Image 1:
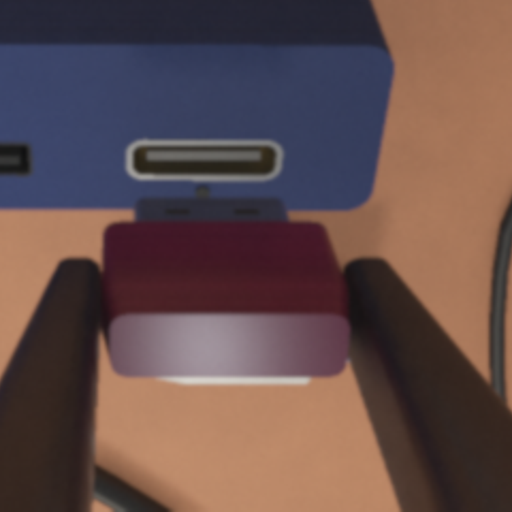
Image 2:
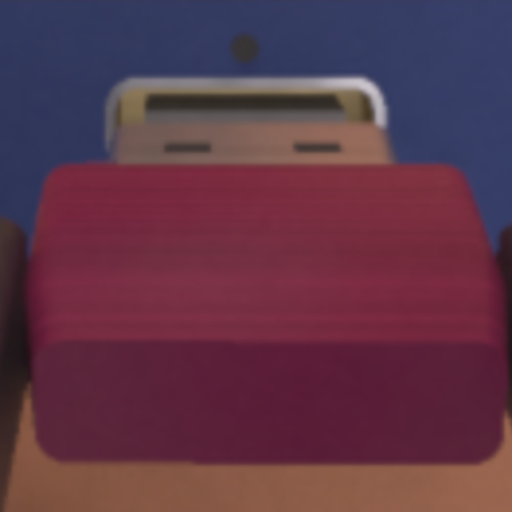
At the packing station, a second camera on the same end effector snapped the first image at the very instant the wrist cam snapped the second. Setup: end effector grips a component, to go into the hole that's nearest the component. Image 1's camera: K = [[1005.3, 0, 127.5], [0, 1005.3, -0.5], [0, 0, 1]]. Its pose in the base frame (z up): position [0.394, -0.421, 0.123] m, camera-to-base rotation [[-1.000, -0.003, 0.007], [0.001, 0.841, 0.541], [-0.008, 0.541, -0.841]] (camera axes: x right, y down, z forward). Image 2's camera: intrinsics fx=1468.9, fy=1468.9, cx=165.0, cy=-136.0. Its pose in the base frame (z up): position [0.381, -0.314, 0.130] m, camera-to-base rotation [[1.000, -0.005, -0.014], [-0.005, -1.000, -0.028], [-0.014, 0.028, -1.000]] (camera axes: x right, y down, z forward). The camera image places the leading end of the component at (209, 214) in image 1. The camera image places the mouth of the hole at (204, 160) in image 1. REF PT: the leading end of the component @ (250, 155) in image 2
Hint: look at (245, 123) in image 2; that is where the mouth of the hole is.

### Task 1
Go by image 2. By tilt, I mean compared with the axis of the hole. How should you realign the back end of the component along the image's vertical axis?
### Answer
Tilt it up
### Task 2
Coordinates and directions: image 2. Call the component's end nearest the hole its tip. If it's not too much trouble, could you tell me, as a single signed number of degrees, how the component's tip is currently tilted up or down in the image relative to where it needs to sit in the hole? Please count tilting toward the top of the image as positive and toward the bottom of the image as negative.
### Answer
+15°
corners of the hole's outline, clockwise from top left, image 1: (132, 144), (277, 144), (274, 175), (132, 175)
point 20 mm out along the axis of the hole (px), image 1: (214, 283)
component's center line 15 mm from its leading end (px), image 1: (220, 287)
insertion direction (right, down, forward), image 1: [0.01, -0.54, 0.84]
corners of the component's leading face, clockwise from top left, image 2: (109, 121), (392, 121), (389, 190), (111, 190)
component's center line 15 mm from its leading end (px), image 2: (260, 289)
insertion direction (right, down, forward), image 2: [0.01, -0.03, 1.00]
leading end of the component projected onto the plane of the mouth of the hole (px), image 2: (244, 124)
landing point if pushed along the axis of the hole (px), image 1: (204, 159)
